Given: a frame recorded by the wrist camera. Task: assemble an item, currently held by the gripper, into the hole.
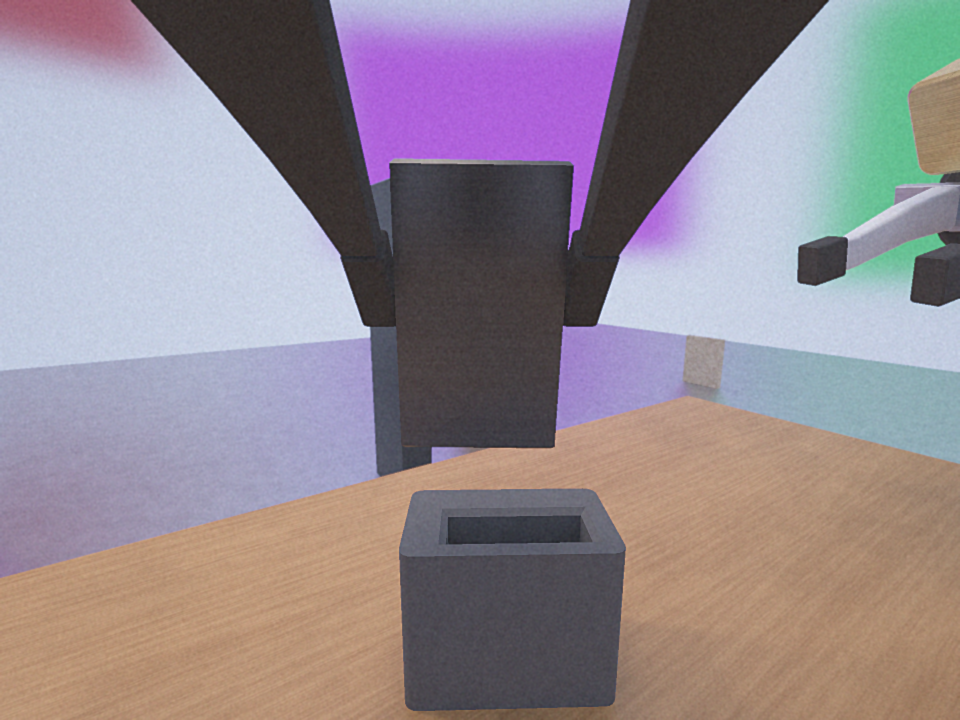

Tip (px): (478, 438)
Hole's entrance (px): (517, 524)
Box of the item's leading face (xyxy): [405, 428, 550, 448]
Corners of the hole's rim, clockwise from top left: (447, 511), (581, 509), (594, 538), (445, 540)
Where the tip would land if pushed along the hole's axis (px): (478, 542)
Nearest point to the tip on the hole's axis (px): (519, 426)
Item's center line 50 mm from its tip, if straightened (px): (477, 254)

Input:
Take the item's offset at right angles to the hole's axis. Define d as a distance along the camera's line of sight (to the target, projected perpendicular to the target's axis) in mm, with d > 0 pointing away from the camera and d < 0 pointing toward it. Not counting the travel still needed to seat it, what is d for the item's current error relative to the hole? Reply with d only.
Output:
-10.2

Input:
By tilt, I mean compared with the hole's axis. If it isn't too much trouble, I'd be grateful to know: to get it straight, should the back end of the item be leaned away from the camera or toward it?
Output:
Away

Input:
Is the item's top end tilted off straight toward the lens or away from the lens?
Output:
Toward the lens, 6 degrees.

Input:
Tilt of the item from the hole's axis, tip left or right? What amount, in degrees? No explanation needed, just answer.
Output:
Left, 1 degree

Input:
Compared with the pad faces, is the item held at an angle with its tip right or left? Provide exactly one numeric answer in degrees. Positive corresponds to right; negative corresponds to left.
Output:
-1
